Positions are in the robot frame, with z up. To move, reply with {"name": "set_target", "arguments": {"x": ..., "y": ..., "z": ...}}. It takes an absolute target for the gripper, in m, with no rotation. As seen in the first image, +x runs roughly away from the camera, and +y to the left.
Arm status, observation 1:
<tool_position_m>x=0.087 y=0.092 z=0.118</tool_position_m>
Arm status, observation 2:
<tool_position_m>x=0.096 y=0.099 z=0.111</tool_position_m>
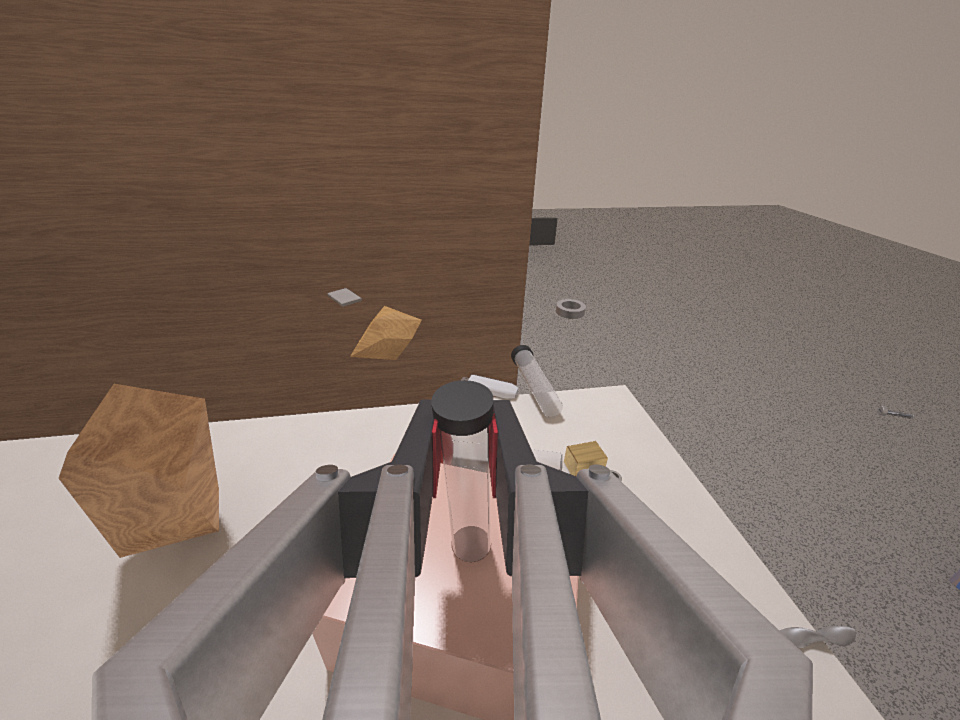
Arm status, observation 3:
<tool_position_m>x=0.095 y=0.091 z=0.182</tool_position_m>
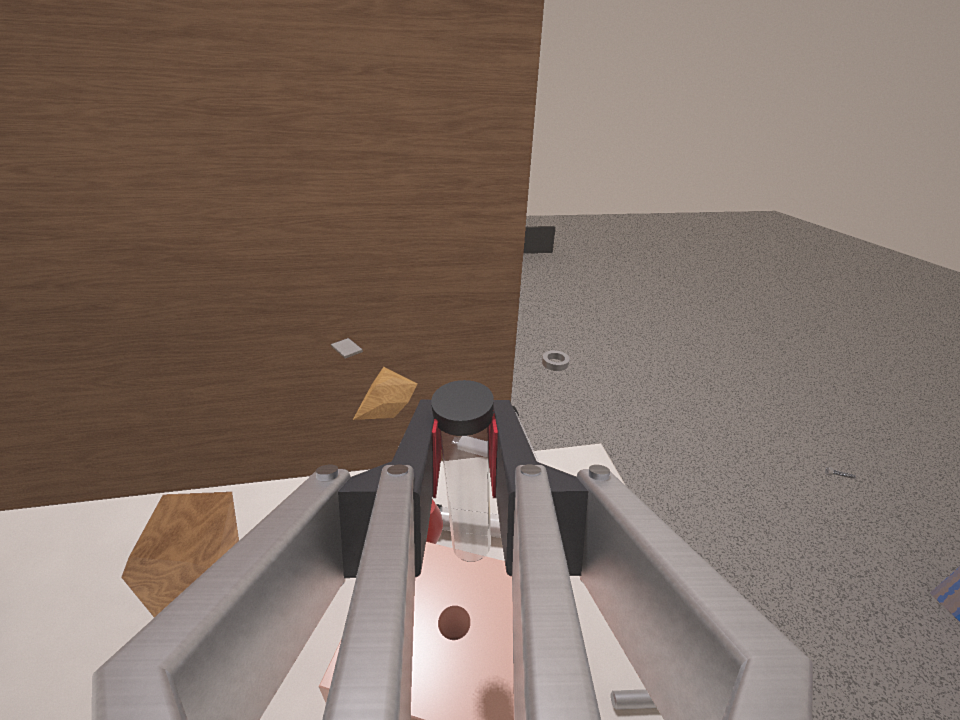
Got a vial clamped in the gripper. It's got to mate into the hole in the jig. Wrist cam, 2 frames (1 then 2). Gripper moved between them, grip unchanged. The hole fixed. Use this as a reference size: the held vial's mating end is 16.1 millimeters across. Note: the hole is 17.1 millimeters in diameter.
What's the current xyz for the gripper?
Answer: x=0.095 y=0.091 z=0.182
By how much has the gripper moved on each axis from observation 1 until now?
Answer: x=0.008 y=-0.001 z=0.064
